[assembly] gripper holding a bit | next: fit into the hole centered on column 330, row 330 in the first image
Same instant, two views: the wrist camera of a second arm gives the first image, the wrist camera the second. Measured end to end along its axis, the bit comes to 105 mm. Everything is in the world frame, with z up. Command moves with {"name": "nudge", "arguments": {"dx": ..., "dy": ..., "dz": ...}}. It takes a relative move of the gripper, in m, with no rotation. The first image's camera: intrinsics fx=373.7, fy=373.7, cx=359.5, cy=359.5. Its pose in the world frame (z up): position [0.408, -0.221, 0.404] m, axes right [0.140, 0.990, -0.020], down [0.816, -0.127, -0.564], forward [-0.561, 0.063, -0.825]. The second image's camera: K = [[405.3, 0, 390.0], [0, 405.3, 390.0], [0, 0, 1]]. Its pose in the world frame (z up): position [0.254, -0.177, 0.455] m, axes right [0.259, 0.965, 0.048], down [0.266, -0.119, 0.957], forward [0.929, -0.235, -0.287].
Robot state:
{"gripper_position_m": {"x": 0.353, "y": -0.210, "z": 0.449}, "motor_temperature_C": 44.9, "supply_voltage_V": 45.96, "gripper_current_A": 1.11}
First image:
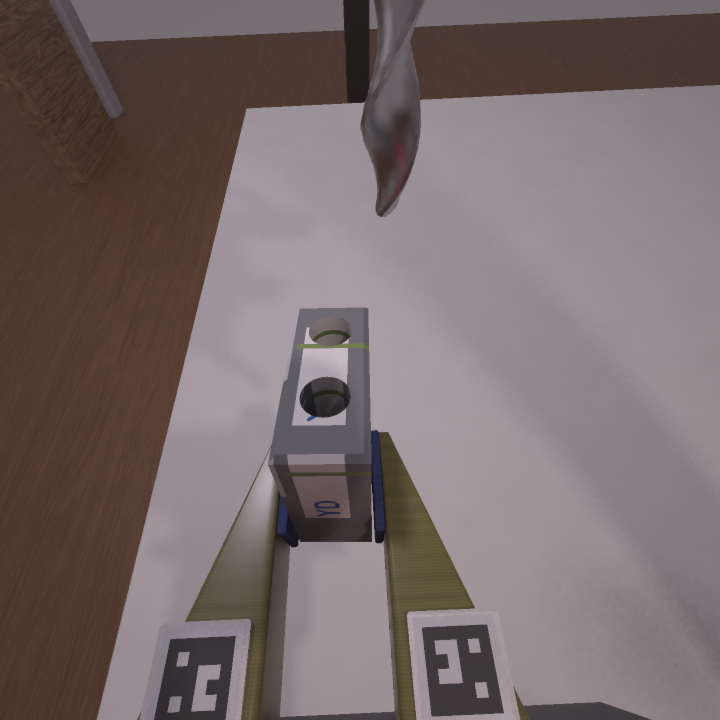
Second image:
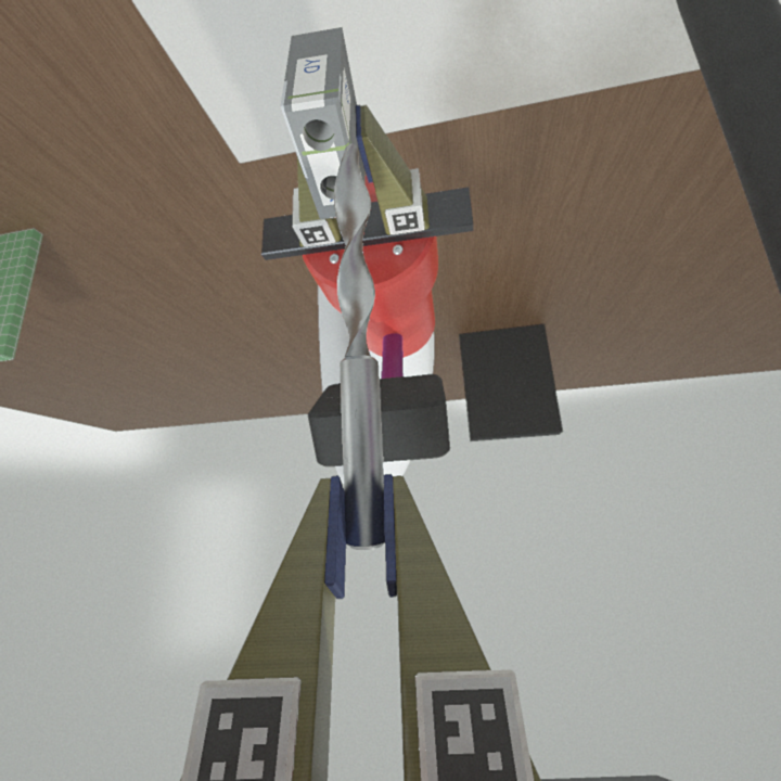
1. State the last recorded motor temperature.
44.9 C
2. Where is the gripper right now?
{"x": 0.353, "y": -0.210, "z": 0.449}
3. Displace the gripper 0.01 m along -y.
{"name": "nudge", "arguments": {"dx": 0.000, "dy": -0.010, "dz": 0.000}}
